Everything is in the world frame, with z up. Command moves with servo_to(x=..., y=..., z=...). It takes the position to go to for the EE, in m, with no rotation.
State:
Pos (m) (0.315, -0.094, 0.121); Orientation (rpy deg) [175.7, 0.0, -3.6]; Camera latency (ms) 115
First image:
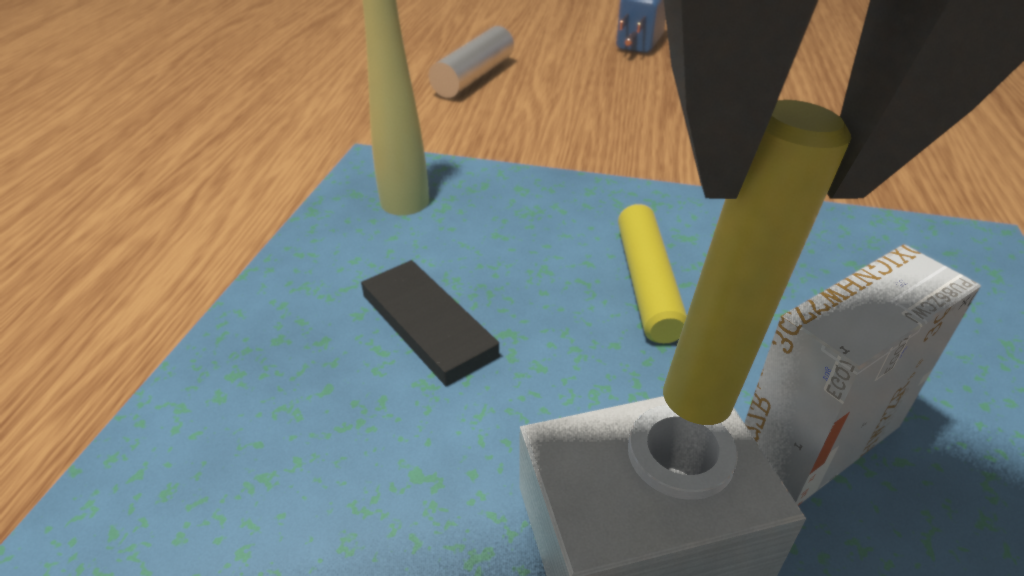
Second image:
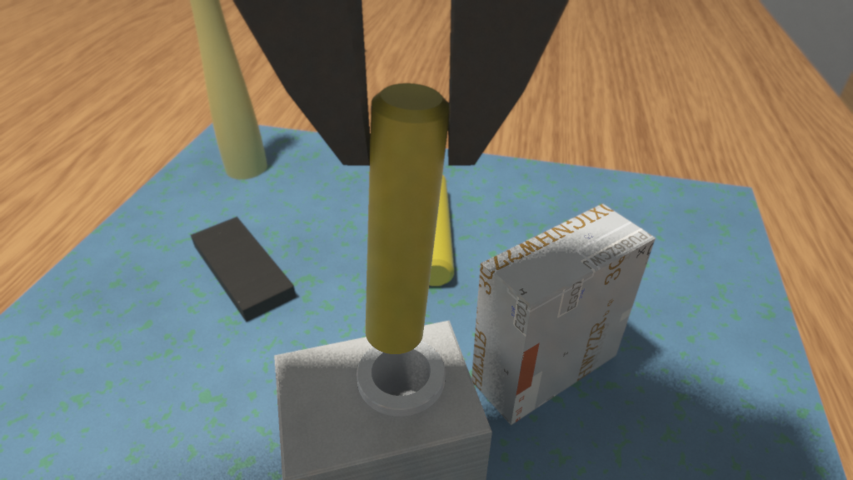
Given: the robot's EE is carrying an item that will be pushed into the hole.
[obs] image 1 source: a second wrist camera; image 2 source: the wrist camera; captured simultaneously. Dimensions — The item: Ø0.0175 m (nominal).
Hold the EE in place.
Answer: servo_to(x=0.315, y=-0.094, z=0.121)
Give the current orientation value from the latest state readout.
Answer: [175.7, 0.0, -3.6]
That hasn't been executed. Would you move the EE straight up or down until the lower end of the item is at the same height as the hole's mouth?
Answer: servo_to(x=0.315, y=-0.094, z=0.098)
